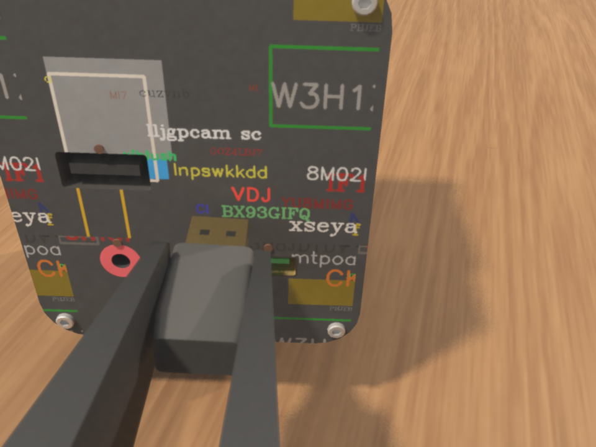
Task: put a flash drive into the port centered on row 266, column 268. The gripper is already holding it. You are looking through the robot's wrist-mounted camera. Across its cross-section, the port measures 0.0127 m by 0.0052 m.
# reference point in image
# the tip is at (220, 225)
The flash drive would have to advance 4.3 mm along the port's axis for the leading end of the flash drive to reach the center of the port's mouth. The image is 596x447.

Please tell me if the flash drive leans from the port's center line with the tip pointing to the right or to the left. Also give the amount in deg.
2° left
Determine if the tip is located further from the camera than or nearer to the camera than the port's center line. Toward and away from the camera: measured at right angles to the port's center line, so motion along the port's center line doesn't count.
nearer
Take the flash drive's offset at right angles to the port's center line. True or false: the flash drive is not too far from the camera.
True
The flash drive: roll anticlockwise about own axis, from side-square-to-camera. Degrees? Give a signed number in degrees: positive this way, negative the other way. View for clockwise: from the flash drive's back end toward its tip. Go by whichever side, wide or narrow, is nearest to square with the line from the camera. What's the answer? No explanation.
8
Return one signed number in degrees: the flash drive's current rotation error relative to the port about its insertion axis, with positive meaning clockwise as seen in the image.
3
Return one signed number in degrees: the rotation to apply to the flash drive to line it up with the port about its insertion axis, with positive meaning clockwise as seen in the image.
-3
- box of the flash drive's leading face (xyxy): [192, 215, 249, 235]
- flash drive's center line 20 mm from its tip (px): (209, 288)
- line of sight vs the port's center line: 39°
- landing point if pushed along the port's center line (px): (223, 214)
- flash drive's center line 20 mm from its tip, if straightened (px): (206, 288)
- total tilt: 2°
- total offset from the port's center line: 17.2 mm
